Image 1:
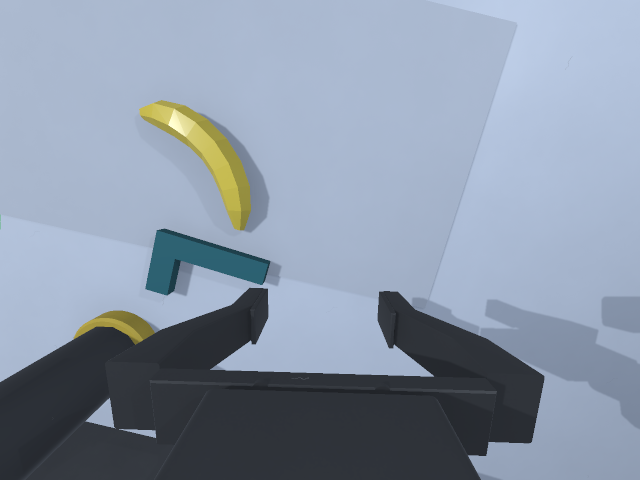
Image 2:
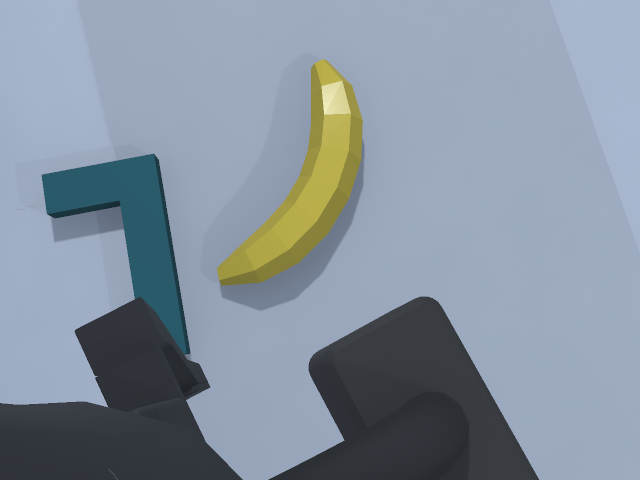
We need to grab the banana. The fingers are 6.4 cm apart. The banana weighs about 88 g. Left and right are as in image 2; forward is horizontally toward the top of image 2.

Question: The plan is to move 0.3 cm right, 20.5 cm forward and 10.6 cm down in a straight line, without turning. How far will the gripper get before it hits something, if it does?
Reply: All the way
